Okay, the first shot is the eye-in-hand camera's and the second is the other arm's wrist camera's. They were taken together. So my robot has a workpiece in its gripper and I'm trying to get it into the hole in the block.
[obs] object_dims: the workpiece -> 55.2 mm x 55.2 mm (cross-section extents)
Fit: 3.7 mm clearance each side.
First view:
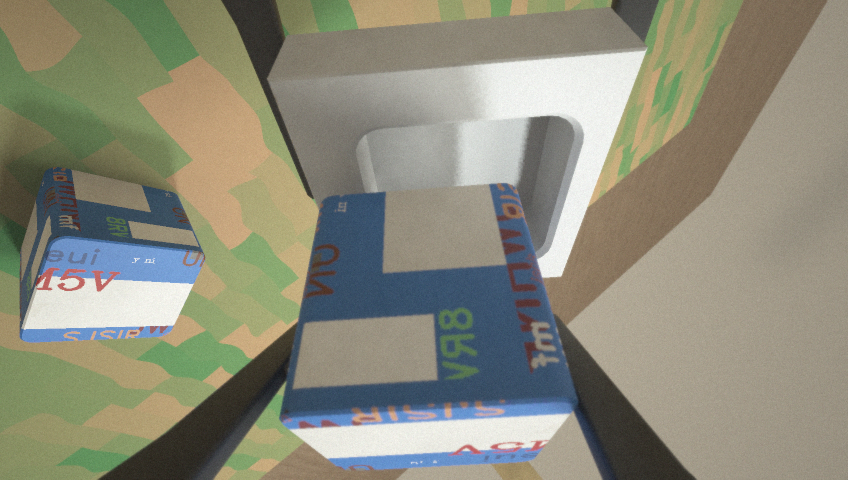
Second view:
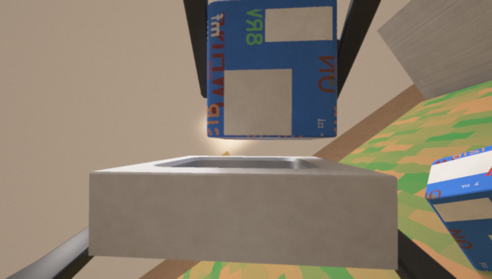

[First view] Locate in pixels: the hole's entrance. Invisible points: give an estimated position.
(463, 209)

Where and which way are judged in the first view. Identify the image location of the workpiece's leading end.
(423, 251)

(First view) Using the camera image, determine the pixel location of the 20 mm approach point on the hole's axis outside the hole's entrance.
(470, 256)

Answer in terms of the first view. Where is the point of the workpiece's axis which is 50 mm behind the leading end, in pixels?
(431, 412)

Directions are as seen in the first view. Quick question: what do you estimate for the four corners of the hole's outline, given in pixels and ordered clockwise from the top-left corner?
(349, 135), (583, 117), (542, 259), (383, 270)

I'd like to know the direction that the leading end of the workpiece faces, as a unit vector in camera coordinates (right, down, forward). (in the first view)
[-0.03, -0.77, 0.64]

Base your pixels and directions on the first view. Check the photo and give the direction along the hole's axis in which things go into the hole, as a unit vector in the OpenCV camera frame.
[-0.03, -0.77, 0.64]

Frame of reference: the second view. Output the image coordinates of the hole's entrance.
(240, 160)

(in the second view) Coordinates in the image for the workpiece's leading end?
(268, 138)

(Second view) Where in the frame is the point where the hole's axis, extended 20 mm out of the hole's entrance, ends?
(241, 121)

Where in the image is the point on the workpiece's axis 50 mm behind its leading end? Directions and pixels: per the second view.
(268, 44)

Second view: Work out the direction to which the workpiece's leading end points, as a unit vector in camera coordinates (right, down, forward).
[0.00, 1.00, -0.01]

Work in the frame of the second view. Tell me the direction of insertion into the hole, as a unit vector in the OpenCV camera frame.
[0.00, 1.00, -0.01]

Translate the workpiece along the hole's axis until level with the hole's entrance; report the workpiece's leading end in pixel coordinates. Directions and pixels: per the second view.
(268, 160)

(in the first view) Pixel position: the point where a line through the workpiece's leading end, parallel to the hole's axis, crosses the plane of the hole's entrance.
(422, 225)

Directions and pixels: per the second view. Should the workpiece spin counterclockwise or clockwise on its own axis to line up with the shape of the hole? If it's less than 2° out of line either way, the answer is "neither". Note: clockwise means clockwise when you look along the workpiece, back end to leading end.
neither

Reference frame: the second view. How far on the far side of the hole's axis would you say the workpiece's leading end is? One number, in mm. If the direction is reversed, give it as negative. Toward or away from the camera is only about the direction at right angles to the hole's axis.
5.9

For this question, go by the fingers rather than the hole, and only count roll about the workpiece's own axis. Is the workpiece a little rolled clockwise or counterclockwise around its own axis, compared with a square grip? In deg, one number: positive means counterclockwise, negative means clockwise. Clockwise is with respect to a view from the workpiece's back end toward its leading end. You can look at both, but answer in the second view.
0

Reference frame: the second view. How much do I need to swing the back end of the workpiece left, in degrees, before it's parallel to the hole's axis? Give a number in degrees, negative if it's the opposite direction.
0
